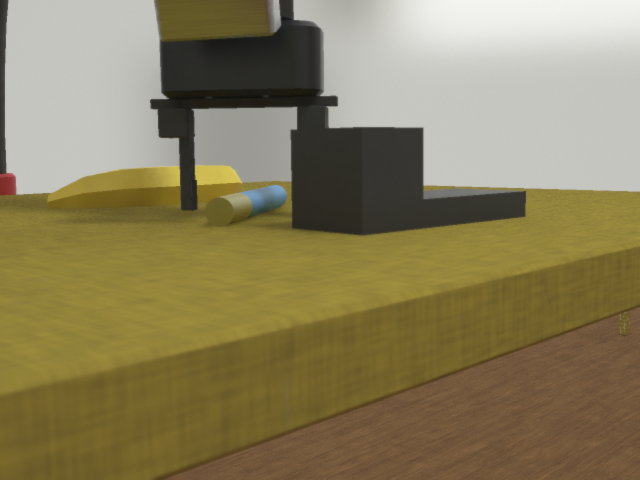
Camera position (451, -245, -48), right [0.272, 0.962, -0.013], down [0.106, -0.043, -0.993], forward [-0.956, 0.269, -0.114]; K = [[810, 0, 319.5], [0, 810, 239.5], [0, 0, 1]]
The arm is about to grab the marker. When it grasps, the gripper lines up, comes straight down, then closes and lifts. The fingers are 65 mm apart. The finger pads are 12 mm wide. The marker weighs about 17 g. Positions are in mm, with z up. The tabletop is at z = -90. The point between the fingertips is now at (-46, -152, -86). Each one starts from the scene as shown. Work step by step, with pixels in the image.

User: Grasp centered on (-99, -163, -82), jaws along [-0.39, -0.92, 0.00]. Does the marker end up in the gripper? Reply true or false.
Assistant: Open fingertips: (169, 199) and (262, 198)
Their height above the table: 8 mm
Way in: a finger hits the marker at (268, 187).
Answer: false

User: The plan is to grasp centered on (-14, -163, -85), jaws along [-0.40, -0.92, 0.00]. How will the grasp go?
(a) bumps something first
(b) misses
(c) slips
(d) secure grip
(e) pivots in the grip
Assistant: Open fingertips: (184, 212) and (293, 212)
Their height above the table: 5 mm
Way in: clear.
The fingers overlap it by 11 mm from their tips.
Width at the pads: 15 mm
Once gripped, the pads press on it head-on.
Weight: about 17 g
Center of mass: (251, 203), 37 mm horizontally from the middle of where it's gripped
The pads can hold that.
Answer: d

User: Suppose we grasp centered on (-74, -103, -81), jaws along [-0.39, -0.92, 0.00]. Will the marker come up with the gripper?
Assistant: Open fingertips: (263, 197) and (359, 197)
Their height above the table: 9 mm
Way in: a finger hits the marker at (261, 188).
Answer: No

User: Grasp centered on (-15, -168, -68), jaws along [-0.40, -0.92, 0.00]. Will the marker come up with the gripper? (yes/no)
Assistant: Open fingertips: (174, 184) and (284, 183)
Their height above the table: 22 mm
Way in: clear.
Between the pads: nothing. They close 6 mm short of it.
Answer: no

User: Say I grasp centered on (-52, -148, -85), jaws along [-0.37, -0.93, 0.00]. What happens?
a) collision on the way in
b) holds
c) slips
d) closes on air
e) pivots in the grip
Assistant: Open fingertips: (200, 208) and (302, 207)
Their height above the table: 5 mm
Way in: clear.
The fingers overlap it by 11 mm from their tips.
Width at the pads: 15 mm
Once gripped, the pads press on it head-on.
Weight: about 17 g
Center of mass: (251, 203), 4 mm horizontally from the middle of where it's gripped
The pads can hold that.
Answer: b

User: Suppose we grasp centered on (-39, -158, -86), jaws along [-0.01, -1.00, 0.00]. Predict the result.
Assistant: Open fingertips: (185, 212) and (290, 208)
Their height above the table: 4 mm
Way in: clear.
The fingers overlap it by 12 mm from their tips.
Width at the pads: 23 mm
Once gripped, the pads press on it head-on.
Weight: about 17 g
Center of mass: (251, 203), 10 mm horizontally from the middle of where it's gripped
The pads can hold that.
Answer: It's held firmly, and lifts cleanly.
